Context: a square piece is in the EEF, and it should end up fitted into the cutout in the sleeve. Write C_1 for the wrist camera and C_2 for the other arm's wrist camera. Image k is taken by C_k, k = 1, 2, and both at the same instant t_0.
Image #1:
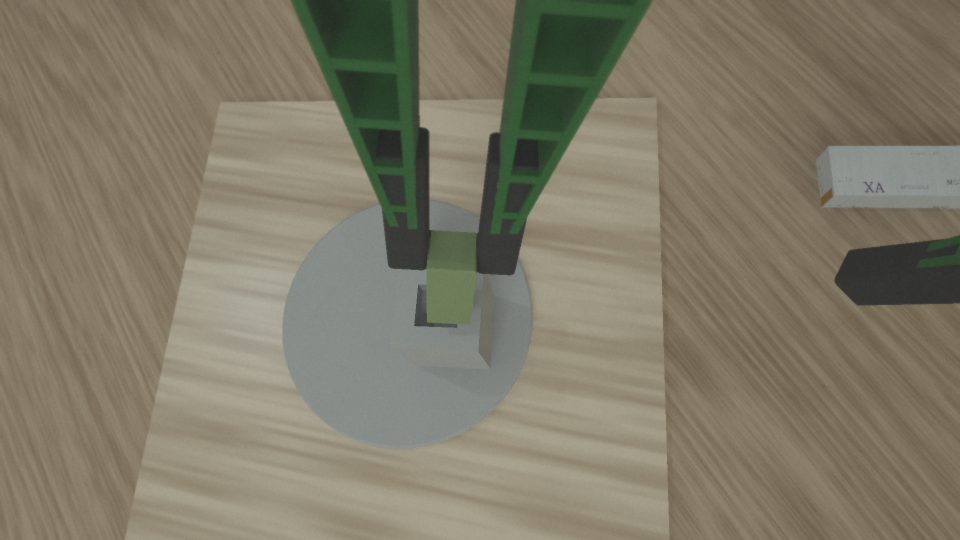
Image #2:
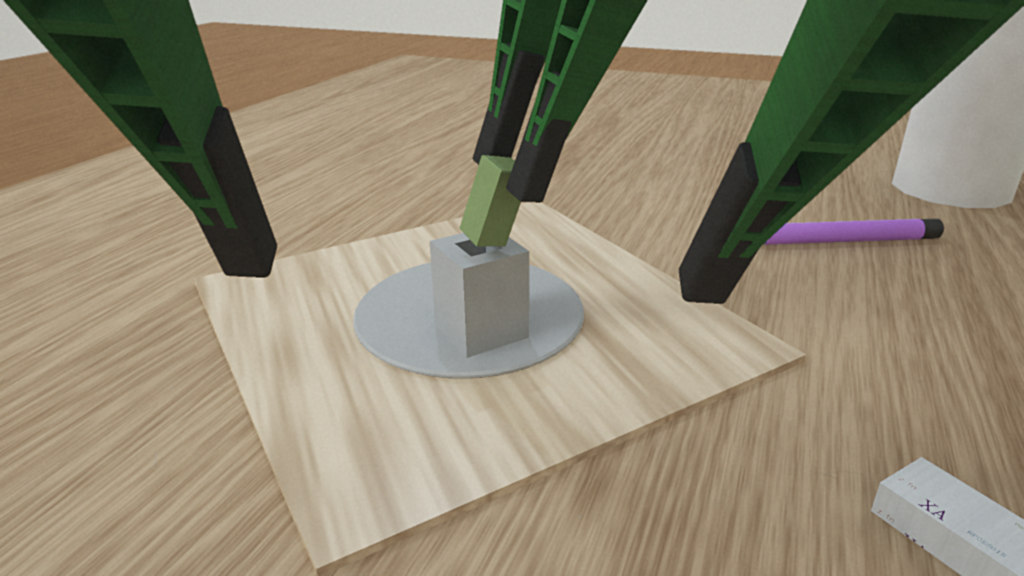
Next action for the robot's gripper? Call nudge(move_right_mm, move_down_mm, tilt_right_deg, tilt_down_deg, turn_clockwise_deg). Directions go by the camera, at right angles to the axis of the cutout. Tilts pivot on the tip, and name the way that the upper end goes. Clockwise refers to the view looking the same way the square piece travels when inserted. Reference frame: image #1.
nudge(-4.6, -1.3, -10, 15, 3)
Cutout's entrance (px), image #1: (437, 305)
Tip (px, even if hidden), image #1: (449, 305)
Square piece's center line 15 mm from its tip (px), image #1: (451, 278)
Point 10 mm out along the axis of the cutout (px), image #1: (431, 297)
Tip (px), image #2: (482, 238)
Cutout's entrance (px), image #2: (478, 245)
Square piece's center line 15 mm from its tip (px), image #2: (494, 199)
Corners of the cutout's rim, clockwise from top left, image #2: (454, 243), (485, 235), (503, 248), (471, 256)
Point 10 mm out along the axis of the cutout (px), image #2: (477, 220)
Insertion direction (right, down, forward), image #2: [0.01, 0.88, 0.48]
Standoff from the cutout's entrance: 5.0 mm
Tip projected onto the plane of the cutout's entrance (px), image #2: (482, 251)
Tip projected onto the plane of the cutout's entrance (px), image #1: (452, 309)
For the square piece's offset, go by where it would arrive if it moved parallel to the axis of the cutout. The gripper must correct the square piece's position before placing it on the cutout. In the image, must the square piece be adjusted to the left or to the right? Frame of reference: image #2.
To the left
